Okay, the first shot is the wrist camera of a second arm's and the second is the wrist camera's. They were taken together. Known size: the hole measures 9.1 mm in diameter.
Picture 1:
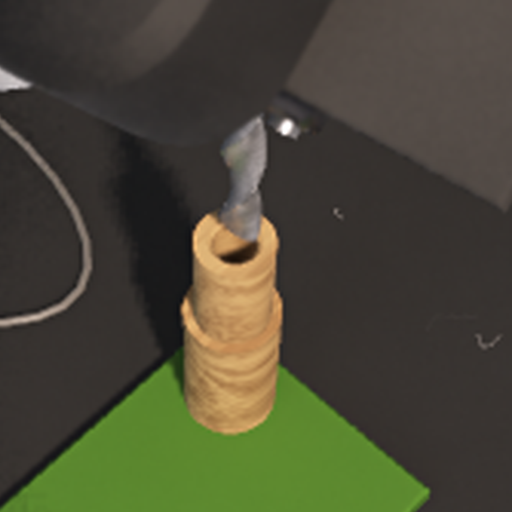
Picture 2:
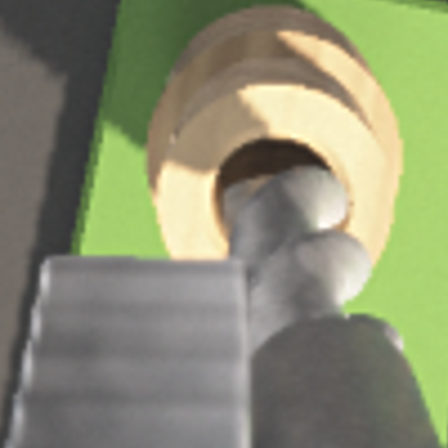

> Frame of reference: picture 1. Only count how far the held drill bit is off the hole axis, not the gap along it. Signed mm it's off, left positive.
-0.7 mm
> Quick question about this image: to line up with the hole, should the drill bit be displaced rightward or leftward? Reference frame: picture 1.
It should be displaced leftward.
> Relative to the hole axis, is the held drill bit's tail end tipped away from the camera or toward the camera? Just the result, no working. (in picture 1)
Toward
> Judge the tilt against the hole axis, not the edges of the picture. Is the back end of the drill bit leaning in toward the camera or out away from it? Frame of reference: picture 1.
toward
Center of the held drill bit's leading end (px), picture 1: (239, 227)
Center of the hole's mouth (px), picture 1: (235, 241)
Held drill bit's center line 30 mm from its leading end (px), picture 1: (243, 138)
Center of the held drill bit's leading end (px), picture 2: (283, 205)
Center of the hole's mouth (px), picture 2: (275, 202)
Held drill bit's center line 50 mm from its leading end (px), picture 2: (324, 389)
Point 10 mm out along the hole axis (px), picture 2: (276, 223)
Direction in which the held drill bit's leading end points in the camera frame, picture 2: [-0.03, -0.16, 0.99]
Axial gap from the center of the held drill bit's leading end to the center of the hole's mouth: 4.7 mm
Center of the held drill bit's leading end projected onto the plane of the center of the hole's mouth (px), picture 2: (283, 195)
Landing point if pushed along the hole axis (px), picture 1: (238, 241)
